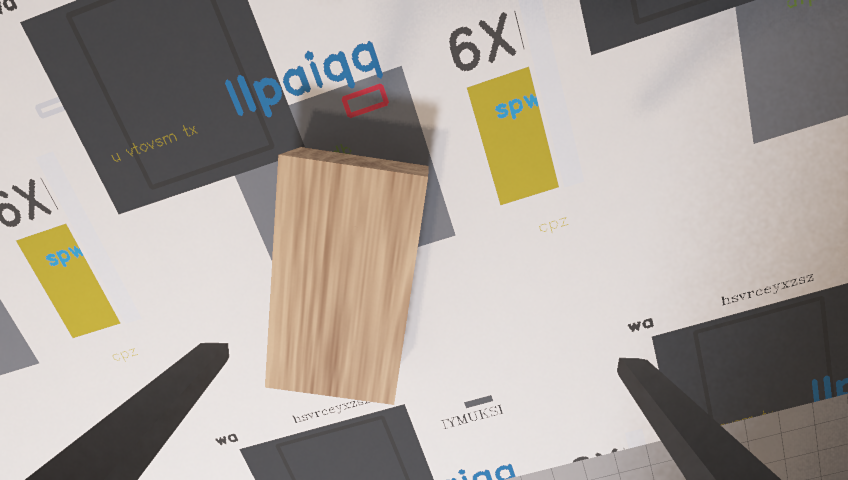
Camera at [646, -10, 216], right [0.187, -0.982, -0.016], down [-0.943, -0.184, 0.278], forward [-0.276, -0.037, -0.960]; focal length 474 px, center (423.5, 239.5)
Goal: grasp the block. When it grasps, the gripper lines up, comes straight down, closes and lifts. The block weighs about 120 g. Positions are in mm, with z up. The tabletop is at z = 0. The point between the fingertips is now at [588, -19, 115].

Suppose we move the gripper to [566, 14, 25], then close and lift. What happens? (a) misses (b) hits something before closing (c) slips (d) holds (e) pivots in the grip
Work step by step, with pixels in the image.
Open fingertips: [234, 276] and [449, 284]
Their height above the table: 25 mm
Way in: clear.
The fingers overlap it by 8 mm from their tips.
Width at the pads: 58 mm
Once gripped, the pads press on it about 5° from head-on.
Weight: about 120 g
Center of mass: [347, 275], 1 mm horizontally from the middle of where it's gripped
The pads can hold that.
Answer: d

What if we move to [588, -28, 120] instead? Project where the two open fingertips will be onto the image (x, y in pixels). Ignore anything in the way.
[258, 367] and [663, 383]

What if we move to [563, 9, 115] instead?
[109, 418] and [478, 432]

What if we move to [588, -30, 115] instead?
[271, 359] and [658, 374]

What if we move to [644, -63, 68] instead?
[446, 136] and [751, 147]

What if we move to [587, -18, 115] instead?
[222, 353] and [610, 367]

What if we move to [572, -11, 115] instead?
[190, 402] and [564, 416]
